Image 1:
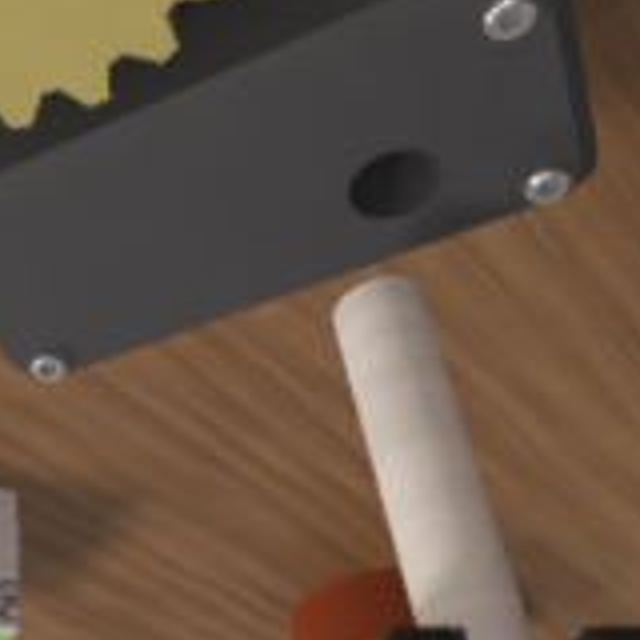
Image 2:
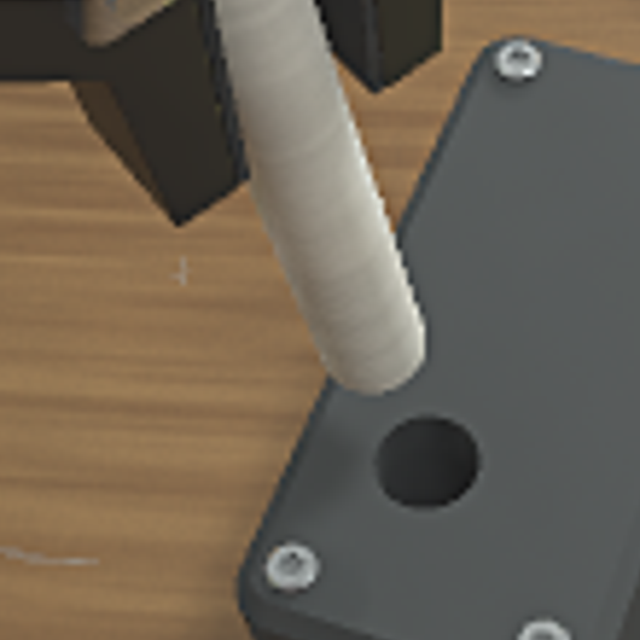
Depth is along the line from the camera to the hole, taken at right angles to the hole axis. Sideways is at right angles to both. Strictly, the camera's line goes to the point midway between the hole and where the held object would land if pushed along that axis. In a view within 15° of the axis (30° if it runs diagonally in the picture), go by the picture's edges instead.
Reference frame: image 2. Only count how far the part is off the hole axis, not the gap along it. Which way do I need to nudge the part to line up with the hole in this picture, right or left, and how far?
Right, 2.4 mm
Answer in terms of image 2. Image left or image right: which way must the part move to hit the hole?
Image right
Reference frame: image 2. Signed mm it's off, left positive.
2.4 mm
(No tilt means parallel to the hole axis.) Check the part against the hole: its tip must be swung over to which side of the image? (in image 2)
Left
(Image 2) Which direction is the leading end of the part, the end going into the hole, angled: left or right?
right
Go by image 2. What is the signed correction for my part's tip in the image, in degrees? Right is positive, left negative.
-4°
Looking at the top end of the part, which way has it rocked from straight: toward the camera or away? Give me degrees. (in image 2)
Toward the camera, 3°
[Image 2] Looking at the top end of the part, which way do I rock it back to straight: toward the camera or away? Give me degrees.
Away from the camera, 3°
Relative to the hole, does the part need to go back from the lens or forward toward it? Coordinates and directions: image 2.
Forward toward the lens, 7.1 mm.
